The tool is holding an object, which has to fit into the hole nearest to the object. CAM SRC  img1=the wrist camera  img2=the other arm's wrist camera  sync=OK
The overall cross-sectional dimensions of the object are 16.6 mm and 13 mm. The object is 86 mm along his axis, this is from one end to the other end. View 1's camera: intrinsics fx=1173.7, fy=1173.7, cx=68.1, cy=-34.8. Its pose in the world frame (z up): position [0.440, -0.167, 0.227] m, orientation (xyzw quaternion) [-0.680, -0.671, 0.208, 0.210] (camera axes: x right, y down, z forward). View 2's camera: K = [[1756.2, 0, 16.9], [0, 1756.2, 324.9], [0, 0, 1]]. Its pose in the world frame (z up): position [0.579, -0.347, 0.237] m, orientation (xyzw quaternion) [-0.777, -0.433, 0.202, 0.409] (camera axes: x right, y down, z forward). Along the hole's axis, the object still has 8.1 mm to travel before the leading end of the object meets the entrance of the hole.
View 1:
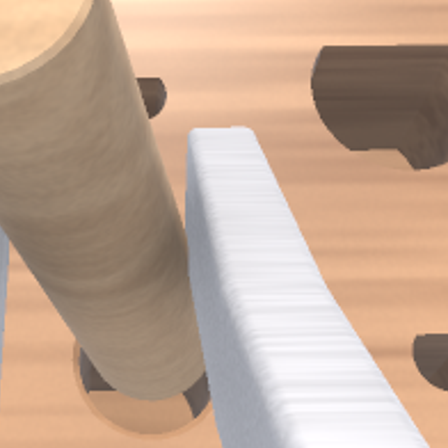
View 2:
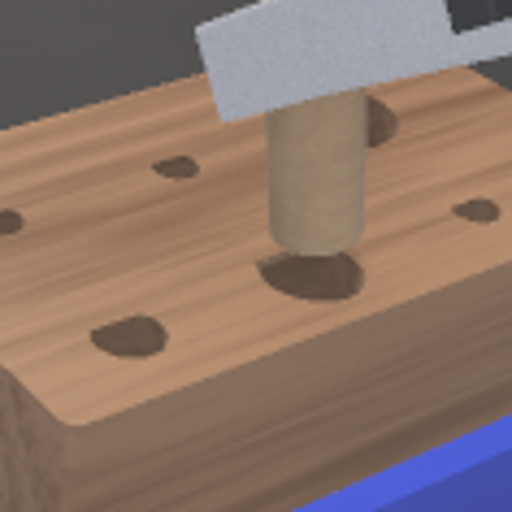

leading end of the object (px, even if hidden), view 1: (151, 335)
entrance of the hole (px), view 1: (149, 359)
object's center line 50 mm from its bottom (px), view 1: (78, 183)
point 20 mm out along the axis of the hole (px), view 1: (158, 311)
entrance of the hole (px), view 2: (313, 268)
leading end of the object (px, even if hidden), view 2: (316, 227)
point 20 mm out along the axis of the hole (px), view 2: (329, 171)
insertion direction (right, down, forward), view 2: [-0.04, 0.81, 0.58]
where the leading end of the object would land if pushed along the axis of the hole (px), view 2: (309, 266)
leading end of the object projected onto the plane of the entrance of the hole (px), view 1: (148, 353)
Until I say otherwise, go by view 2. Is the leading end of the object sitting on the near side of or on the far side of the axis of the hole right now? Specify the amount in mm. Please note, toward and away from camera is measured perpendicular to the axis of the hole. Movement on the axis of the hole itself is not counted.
far side, 1 mm
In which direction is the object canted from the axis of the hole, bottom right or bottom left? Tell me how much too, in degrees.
right, 7 deg
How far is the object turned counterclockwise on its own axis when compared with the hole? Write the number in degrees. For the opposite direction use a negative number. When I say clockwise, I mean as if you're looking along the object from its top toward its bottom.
0
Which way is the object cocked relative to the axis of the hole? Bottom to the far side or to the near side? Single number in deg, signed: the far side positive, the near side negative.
9
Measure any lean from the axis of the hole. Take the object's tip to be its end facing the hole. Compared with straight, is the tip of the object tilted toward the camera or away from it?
The tip is tilted 9° away from the camera.
